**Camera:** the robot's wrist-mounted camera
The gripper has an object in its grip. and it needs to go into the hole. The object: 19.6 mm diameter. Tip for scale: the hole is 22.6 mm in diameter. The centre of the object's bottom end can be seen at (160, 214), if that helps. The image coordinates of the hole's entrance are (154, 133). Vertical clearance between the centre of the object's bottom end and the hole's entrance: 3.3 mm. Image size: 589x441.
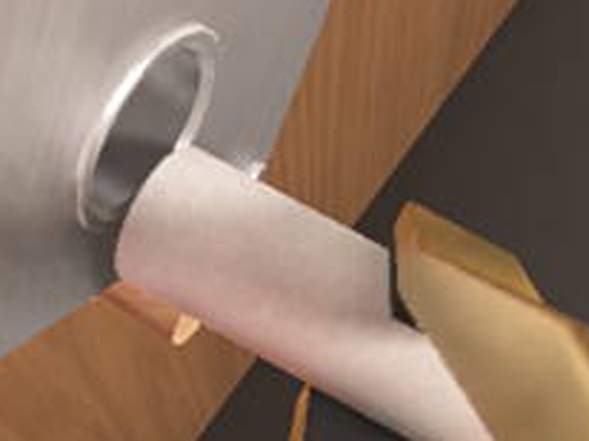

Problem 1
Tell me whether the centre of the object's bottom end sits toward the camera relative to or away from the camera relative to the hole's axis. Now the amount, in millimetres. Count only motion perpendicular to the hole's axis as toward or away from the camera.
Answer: Away, 8.0 mm

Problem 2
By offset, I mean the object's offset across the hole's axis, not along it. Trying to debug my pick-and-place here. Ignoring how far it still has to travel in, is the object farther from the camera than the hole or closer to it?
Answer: Farther

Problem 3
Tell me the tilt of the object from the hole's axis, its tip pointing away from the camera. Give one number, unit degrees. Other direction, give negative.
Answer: +1.1

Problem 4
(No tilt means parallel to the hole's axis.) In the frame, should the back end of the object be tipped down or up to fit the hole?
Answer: down

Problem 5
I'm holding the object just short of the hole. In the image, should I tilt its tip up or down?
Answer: Up
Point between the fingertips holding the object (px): (404, 331)
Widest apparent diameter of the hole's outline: 182 px
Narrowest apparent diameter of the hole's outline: 70 px
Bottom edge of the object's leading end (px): (124, 280)
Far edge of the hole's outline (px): (180, 153)
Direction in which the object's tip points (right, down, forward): [-0.87, -0.47, 0.14]
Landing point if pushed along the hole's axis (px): (140, 201)
